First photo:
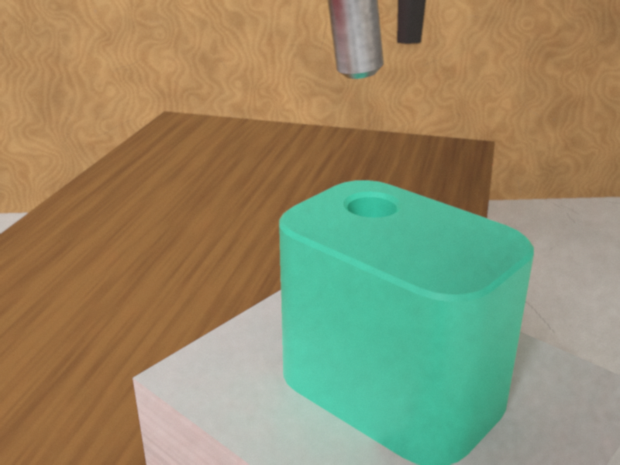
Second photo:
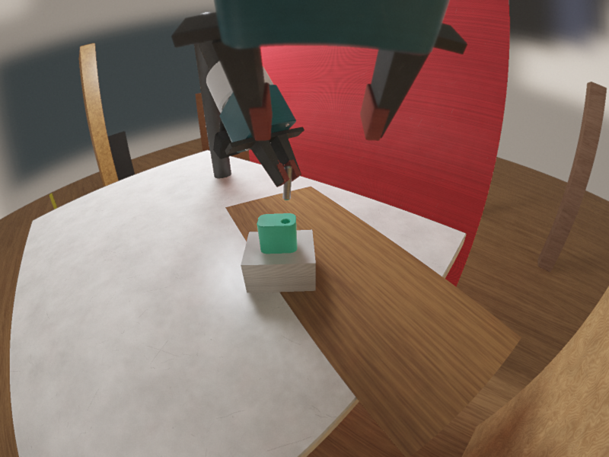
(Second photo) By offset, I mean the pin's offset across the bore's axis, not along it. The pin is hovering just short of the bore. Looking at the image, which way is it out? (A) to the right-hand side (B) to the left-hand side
A
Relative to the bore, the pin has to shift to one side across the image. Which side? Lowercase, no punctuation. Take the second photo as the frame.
left
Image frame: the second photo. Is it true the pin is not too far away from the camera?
No
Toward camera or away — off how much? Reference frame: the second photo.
1.8 mm away from the camera.
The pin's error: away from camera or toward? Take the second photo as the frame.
Away from the camera.
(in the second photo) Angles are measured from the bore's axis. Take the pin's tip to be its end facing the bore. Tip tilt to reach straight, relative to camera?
5.3° away from the camera.
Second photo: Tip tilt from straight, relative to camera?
5.3° toward the camera.
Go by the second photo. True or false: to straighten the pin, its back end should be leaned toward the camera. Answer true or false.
true
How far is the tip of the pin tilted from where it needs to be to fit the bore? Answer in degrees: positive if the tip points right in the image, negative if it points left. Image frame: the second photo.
-6.5°
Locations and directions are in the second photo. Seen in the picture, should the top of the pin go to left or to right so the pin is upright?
left
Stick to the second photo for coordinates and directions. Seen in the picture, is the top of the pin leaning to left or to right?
right
